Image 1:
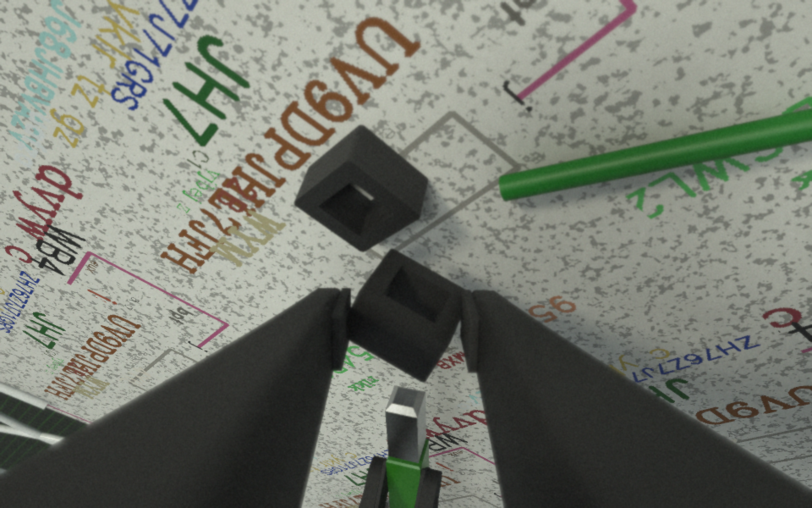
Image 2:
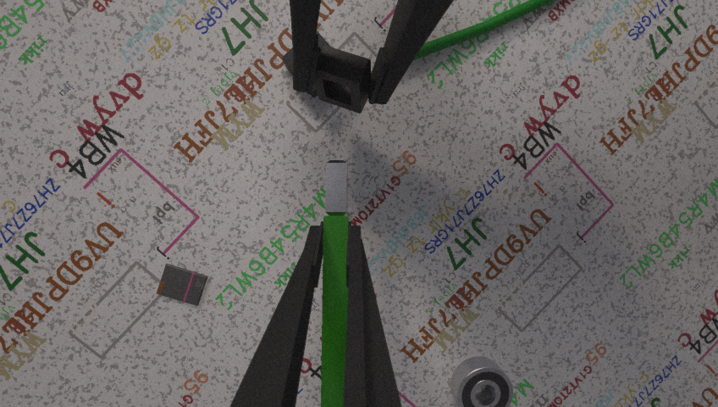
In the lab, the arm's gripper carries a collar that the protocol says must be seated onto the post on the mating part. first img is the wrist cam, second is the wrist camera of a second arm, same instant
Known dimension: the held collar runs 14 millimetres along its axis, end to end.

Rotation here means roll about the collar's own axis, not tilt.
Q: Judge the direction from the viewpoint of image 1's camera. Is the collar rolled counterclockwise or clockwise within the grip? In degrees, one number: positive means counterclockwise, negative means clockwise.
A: -19
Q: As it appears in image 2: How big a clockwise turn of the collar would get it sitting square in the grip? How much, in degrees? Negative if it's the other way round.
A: 19
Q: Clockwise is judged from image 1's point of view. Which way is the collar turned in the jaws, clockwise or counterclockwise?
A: Clockwise
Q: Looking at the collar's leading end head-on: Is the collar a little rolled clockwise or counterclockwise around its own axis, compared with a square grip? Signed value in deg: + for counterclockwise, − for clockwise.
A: 19
